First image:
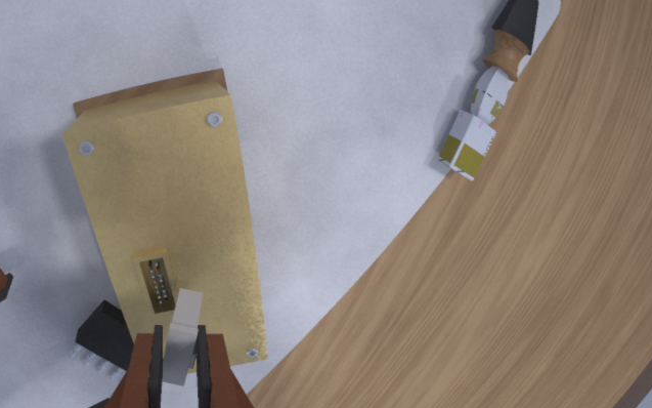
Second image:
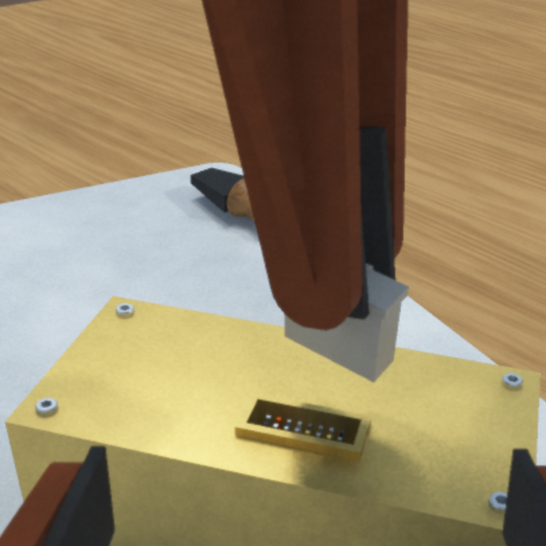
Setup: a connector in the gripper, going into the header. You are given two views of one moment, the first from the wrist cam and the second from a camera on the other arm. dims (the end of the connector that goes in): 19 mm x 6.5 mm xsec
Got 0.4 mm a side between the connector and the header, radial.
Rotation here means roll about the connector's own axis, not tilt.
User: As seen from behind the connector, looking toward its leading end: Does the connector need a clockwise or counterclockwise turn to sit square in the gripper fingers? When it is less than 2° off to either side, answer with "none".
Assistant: counterclockwise
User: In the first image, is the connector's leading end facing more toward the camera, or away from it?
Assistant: away
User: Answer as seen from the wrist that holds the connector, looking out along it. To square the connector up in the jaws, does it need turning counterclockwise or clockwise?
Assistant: counterclockwise
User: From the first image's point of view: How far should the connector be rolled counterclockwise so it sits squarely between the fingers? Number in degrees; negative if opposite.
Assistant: 9
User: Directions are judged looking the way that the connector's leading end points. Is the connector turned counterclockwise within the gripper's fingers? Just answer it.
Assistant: no
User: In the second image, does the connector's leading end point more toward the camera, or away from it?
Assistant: away
